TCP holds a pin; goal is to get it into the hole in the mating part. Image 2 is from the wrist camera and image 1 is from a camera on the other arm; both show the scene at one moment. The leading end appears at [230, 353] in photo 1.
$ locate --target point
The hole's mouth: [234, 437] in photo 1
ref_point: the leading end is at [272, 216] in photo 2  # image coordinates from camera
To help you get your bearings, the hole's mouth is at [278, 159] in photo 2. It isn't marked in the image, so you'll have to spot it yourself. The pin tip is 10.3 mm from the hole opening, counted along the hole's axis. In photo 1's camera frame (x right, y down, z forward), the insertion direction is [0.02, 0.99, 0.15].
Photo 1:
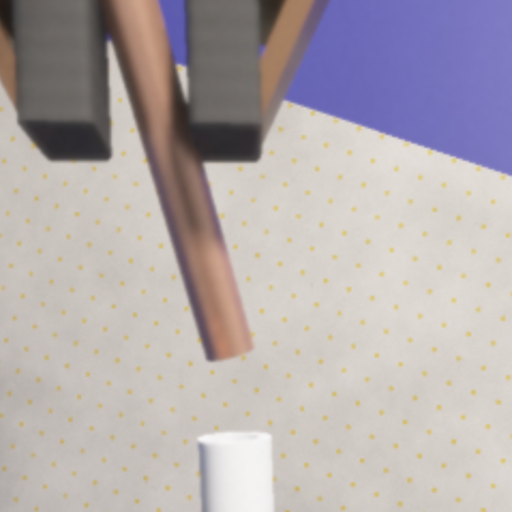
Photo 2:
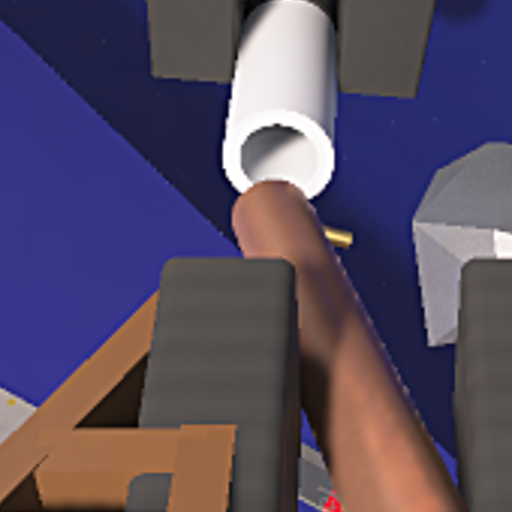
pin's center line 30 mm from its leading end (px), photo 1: [154, 89]
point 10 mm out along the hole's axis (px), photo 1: [231, 355]
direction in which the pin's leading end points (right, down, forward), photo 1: [0.23, 0.92, 0.32]
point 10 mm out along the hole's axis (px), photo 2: [272, 227]
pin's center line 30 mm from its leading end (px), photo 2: [365, 424]
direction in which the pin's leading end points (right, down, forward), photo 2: [-0.24, -0.49, 0.84]
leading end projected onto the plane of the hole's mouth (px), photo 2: [278, 146]
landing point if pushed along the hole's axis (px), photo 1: [233, 439]
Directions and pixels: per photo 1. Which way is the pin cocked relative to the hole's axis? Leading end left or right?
right
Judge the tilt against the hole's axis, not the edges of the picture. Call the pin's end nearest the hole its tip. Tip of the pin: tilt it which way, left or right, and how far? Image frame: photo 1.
14° to the left
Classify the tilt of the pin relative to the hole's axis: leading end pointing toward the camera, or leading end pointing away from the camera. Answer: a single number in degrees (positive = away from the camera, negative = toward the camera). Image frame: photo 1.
9
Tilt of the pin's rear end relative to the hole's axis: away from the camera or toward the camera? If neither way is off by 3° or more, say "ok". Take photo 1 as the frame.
toward
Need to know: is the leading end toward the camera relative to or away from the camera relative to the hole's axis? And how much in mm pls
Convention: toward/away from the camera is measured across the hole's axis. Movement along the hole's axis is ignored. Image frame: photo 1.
toward, 1 mm
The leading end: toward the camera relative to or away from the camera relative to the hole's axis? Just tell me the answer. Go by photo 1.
toward
